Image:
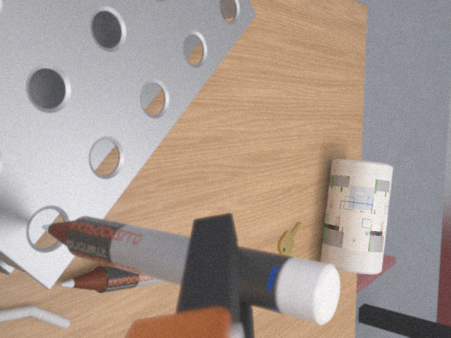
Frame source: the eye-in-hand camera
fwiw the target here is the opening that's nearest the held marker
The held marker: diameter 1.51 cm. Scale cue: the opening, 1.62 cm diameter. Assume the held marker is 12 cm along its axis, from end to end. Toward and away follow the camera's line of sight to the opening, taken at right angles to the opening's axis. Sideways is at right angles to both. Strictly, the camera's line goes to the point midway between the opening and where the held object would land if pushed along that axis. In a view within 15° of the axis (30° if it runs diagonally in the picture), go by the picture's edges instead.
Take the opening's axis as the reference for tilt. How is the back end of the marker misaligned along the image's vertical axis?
Tilted up
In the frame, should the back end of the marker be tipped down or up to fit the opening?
down
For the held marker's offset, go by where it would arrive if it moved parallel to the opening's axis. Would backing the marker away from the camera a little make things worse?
No
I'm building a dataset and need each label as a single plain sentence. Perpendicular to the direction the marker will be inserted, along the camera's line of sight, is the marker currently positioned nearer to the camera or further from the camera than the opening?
It is positioned nearer to the camera.
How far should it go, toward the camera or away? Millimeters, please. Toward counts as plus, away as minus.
-5.1 mm
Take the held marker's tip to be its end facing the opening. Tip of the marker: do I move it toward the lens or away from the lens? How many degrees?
Away from the lens, 3°
